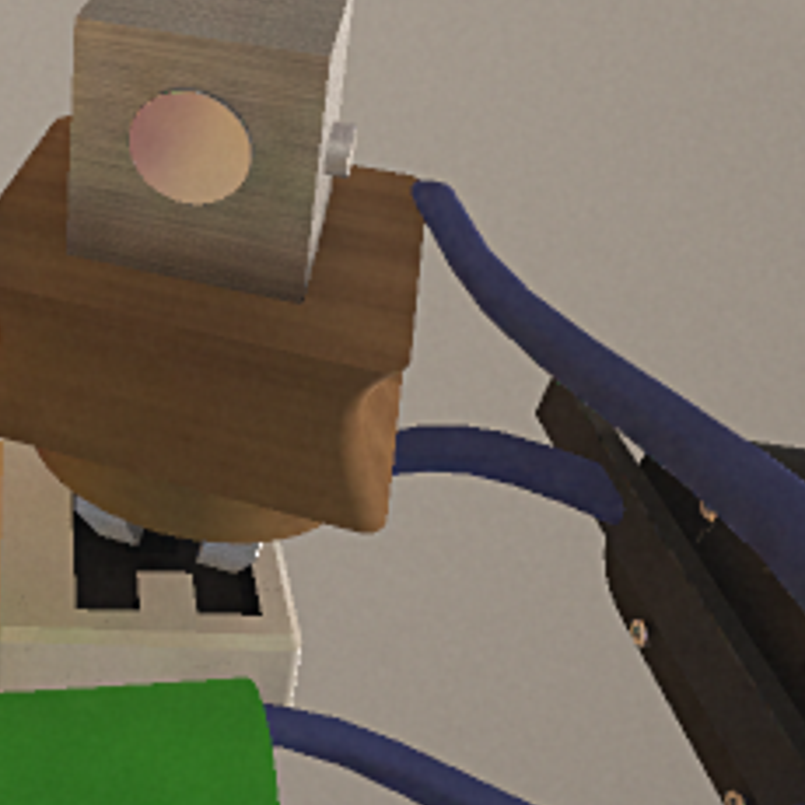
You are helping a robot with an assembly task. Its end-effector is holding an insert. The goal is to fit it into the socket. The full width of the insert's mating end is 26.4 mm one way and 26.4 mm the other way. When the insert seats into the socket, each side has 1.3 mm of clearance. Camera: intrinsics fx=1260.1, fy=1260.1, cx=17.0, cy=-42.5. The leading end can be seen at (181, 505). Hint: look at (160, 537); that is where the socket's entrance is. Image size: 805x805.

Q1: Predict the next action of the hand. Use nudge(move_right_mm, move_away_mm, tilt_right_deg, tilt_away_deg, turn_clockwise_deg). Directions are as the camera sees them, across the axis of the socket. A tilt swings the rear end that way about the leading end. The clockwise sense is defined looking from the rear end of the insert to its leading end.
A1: nudge(-2.8, 9.9, 1, -2, -19)
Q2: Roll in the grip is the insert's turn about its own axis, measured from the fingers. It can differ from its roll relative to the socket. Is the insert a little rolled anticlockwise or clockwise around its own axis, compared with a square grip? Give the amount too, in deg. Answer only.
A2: Clockwise, 19°
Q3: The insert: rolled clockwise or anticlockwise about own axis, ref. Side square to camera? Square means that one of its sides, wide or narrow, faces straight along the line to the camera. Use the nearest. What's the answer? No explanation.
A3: Clockwise
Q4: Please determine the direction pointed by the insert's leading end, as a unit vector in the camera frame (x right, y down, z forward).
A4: [-0.02, 0.94, 0.34]
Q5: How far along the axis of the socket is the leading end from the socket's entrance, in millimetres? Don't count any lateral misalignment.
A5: 17.5 mm
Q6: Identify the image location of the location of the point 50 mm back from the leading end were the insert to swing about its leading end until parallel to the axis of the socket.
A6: (212, 231)
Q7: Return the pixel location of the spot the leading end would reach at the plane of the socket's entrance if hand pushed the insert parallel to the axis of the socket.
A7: (172, 589)
